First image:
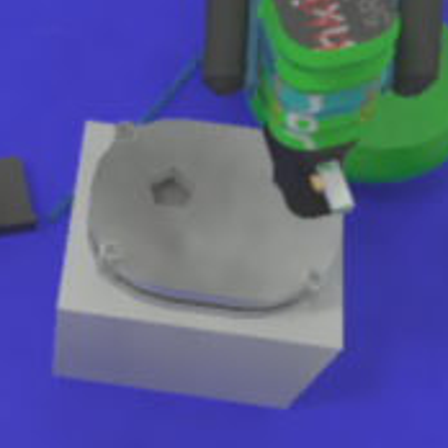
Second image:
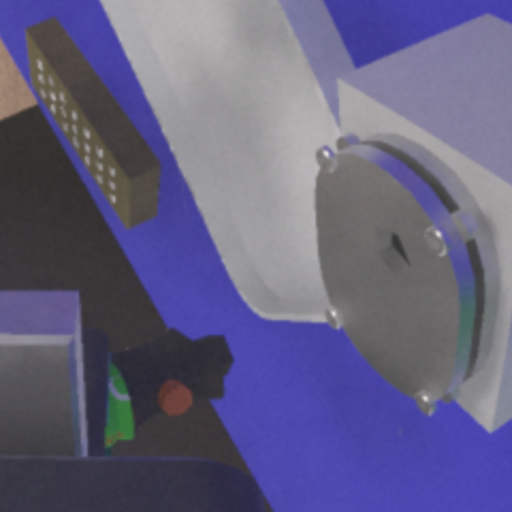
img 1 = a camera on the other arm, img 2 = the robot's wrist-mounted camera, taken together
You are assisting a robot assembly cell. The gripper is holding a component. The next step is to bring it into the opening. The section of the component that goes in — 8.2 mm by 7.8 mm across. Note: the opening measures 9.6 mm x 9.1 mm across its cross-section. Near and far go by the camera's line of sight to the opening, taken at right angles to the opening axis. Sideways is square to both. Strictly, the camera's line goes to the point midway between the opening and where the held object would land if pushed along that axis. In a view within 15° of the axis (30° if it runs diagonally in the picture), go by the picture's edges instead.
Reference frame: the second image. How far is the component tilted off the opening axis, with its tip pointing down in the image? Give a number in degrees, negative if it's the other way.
+8

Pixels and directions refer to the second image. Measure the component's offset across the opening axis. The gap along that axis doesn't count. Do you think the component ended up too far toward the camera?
No

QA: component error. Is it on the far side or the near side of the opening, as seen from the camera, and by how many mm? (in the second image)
Far side, 22 mm

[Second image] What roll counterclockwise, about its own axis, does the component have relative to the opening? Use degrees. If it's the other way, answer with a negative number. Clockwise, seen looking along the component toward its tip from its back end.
+17

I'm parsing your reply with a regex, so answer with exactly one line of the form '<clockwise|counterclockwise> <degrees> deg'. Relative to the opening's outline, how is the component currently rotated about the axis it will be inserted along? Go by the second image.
counterclockwise 17 deg

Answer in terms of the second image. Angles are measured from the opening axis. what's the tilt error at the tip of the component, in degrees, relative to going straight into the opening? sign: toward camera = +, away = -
-8°

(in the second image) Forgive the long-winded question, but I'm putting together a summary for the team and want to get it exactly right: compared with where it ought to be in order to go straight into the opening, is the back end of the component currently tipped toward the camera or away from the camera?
Toward

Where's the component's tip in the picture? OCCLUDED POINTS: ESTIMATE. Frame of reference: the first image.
x=299, y=182

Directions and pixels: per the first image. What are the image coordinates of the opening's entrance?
x=171, y=188

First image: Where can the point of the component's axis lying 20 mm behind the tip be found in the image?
x=311, y=105

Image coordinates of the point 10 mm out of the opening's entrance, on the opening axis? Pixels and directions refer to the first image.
x=180, y=160

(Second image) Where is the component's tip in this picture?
x=222, y=352

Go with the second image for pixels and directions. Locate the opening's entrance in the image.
x=391, y=252

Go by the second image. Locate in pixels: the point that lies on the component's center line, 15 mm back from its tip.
x=149, y=378

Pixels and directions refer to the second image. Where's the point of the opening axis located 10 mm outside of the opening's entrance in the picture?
x=345, y=277

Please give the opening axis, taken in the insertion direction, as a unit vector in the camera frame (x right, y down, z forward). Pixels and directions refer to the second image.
[0.87, -0.43, 0.23]

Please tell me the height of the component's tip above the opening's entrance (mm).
28

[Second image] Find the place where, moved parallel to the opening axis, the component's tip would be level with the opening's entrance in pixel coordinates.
x=345, y=285

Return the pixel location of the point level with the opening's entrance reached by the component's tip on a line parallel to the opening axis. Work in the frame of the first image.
x=256, y=260
